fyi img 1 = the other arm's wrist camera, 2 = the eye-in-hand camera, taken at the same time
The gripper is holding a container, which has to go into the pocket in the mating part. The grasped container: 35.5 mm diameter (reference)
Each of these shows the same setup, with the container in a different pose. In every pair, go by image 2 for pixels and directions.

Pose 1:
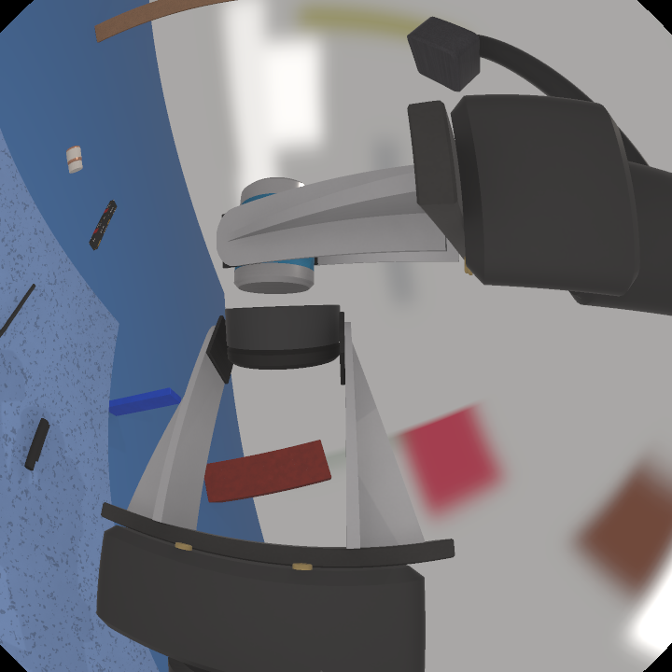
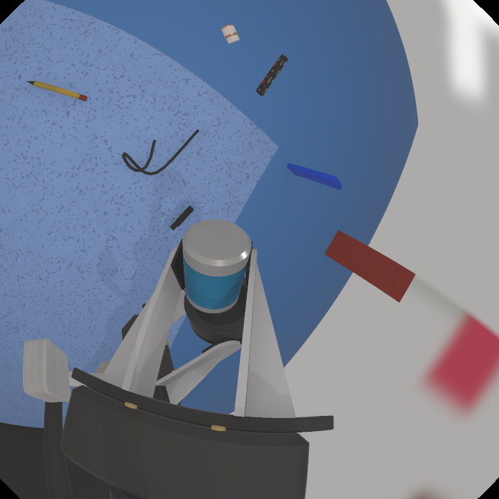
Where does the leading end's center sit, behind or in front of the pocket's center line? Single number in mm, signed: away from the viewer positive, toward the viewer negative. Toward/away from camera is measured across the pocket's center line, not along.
+1.4

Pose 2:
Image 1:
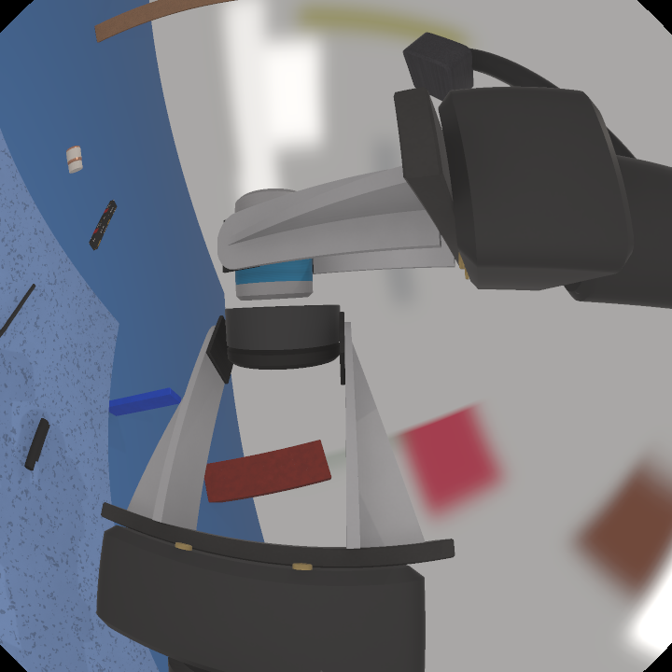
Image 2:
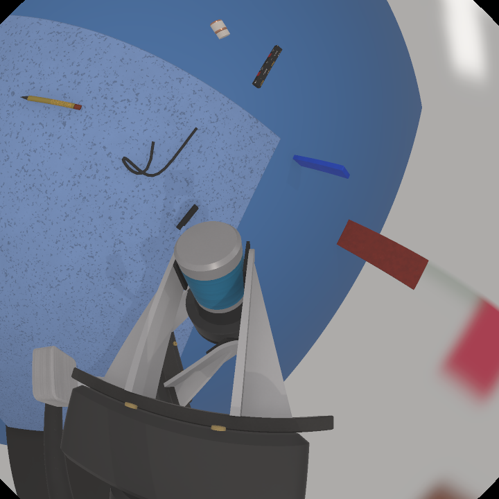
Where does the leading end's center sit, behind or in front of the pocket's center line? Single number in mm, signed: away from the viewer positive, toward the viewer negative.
+3.6

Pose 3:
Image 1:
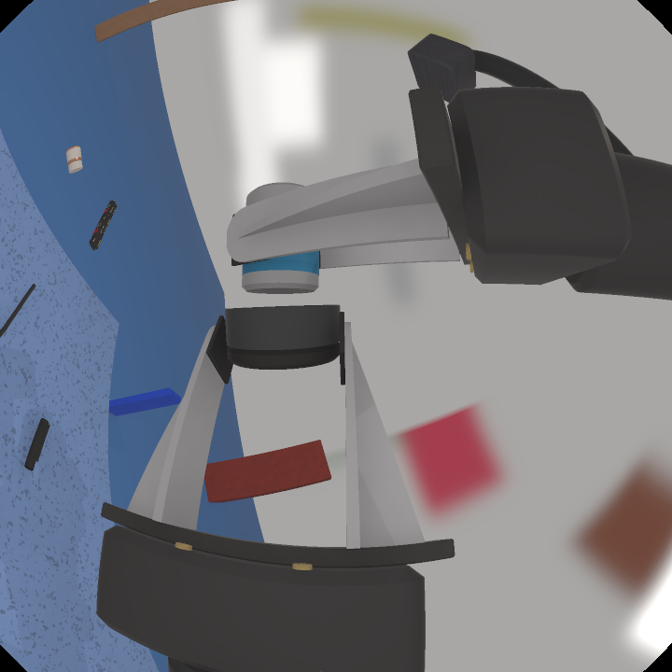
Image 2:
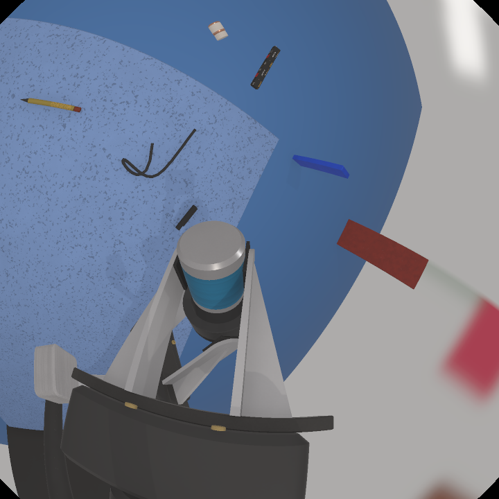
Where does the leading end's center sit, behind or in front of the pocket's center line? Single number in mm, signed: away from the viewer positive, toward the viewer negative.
+0.9

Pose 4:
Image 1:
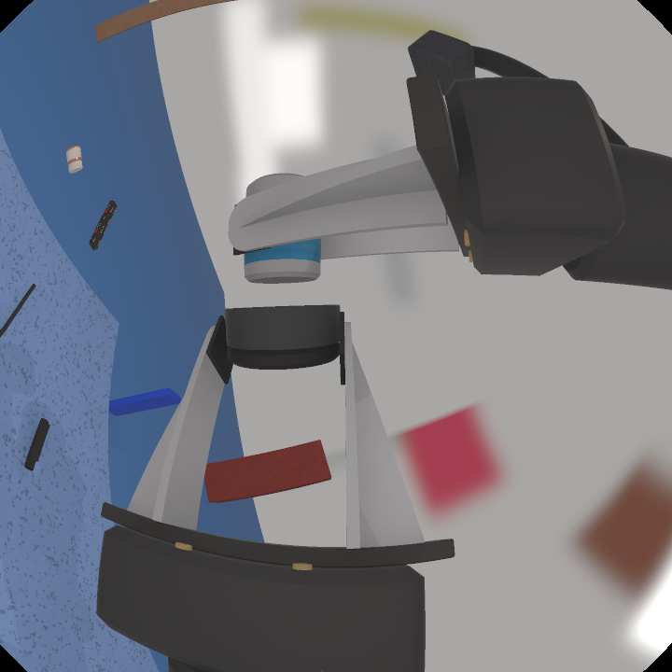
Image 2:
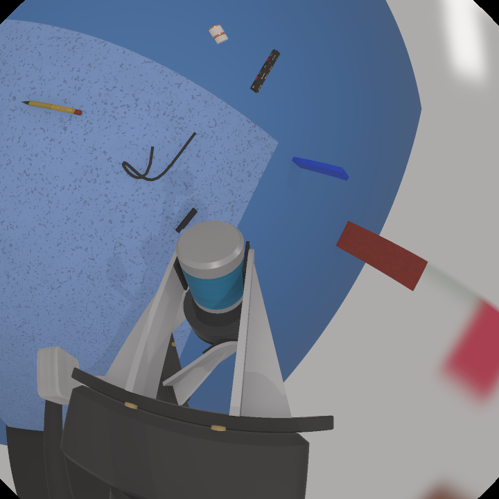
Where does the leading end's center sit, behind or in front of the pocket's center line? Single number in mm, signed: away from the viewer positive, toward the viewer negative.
+0.3

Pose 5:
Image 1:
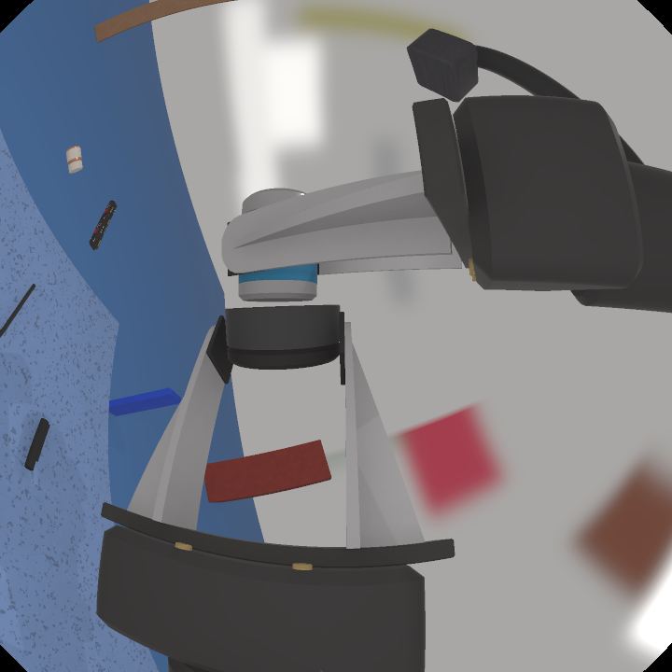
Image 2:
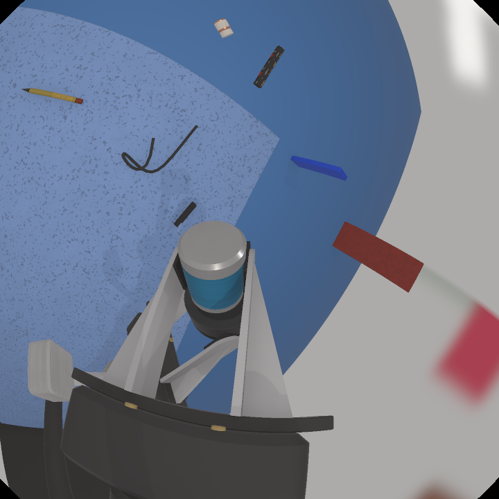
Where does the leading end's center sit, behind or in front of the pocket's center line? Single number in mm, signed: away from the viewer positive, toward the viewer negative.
+1.1

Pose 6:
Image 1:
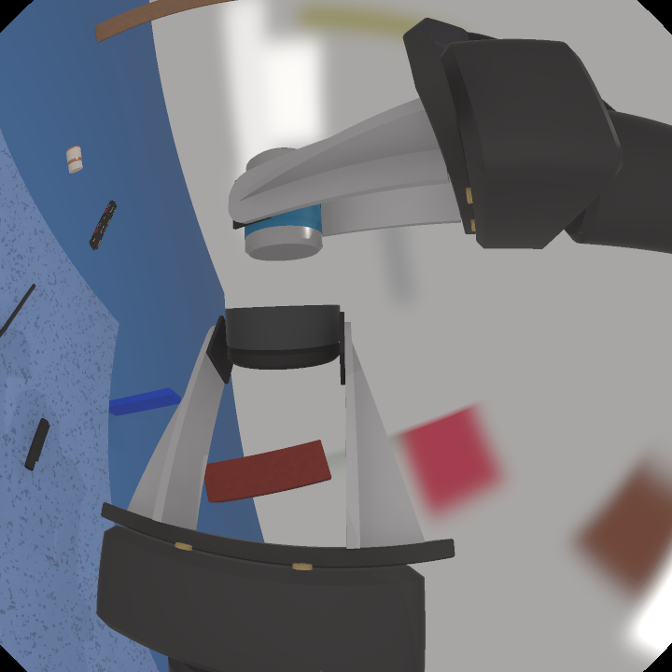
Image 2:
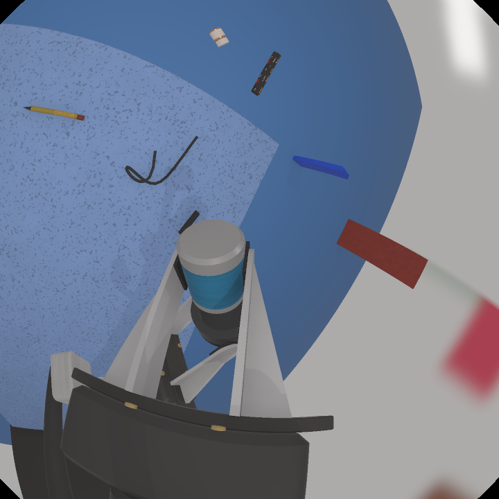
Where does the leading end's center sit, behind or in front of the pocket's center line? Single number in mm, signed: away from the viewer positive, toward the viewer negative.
-1.8
